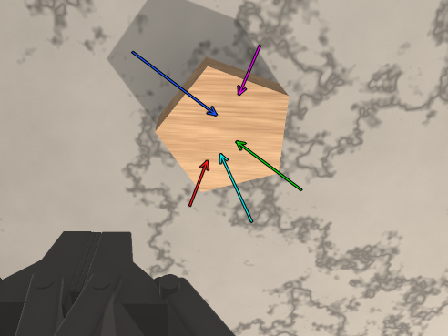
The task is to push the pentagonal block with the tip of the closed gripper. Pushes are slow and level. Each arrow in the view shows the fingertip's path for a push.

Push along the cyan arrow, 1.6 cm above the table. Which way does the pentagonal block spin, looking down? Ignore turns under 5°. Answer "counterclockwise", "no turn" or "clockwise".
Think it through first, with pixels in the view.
The push goes from (251, 221) to (220, 154).
In the view, it goes mostly up.
The center of mass is at (224, 125).
The push's line passes left of the center of mass.
Pushing up, left of the center of mass, turns it clockwise.
Answer: clockwise
